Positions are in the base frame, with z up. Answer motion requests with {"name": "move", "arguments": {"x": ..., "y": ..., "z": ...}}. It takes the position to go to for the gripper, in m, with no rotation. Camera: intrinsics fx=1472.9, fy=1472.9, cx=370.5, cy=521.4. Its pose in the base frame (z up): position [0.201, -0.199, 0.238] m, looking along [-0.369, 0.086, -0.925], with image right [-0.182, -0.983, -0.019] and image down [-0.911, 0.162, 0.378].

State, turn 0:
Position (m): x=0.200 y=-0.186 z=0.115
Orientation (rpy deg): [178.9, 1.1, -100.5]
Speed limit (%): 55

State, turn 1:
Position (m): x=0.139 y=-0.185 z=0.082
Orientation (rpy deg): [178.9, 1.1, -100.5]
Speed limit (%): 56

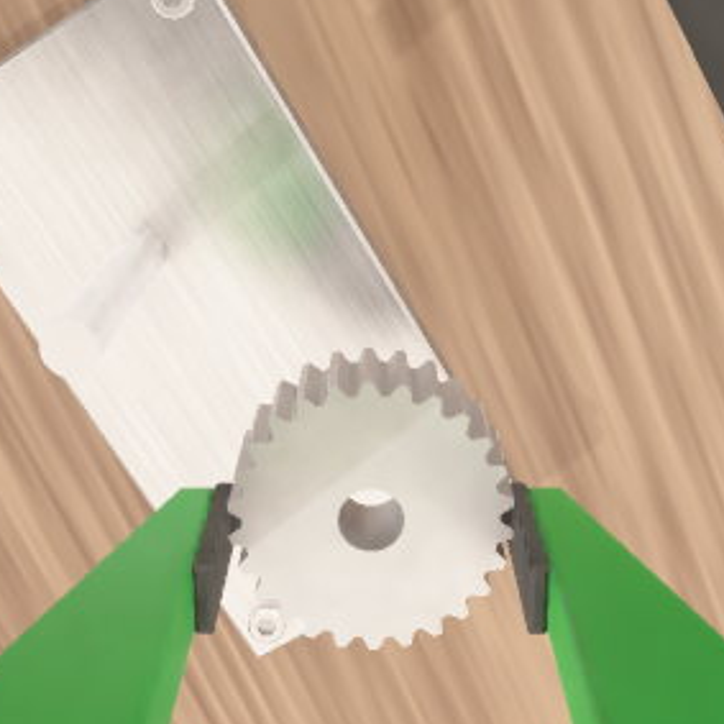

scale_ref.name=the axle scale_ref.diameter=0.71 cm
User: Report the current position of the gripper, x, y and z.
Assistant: x=0.139 y=-0.185 z=0.082

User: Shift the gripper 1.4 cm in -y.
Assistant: {"name": "move", "arguments": {"x": 0.139, "y": -0.199, "z": 0.082}}
